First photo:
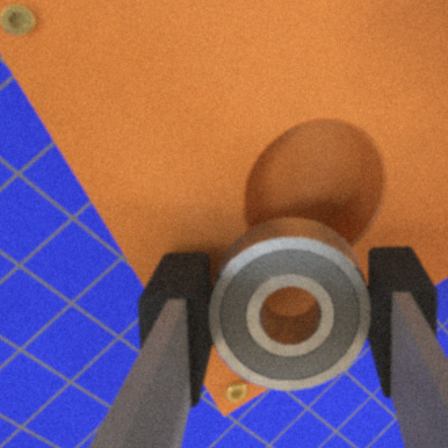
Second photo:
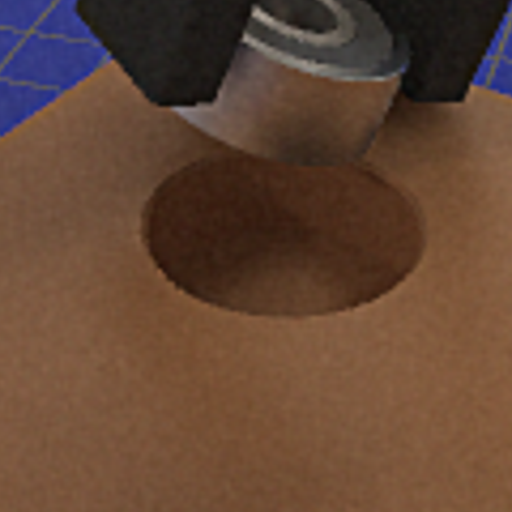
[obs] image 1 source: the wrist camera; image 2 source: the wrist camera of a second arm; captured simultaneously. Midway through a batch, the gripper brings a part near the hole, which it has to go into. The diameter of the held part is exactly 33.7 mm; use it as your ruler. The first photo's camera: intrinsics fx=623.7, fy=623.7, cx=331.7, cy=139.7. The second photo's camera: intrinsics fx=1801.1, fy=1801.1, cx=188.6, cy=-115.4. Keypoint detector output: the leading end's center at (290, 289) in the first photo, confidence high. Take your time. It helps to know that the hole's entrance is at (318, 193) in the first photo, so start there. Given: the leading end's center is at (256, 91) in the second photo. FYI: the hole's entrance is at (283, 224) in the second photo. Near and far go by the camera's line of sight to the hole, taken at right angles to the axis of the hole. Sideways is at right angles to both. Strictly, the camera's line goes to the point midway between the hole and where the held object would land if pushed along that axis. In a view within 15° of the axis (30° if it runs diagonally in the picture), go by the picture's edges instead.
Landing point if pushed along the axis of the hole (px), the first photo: (281, 275)
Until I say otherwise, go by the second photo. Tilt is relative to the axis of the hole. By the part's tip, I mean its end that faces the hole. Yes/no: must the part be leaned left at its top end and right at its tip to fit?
yes
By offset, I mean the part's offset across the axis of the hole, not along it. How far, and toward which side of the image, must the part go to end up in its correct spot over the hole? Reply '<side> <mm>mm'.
right 4mm
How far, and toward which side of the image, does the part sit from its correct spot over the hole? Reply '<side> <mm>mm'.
left 4mm
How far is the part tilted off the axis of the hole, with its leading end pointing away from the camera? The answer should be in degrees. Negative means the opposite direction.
-4
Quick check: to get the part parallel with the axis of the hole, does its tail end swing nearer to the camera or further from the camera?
Nearer
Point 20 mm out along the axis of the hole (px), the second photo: (284, 88)
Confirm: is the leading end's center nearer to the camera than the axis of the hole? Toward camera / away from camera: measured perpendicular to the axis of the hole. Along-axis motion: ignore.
No
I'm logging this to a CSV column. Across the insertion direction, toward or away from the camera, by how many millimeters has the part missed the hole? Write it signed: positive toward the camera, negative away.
-21
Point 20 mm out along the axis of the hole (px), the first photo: (356, 230)
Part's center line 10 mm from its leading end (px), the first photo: (290, 308)
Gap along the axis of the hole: 6 mm
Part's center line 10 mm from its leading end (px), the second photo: (283, 28)
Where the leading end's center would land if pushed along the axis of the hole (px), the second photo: (256, 130)
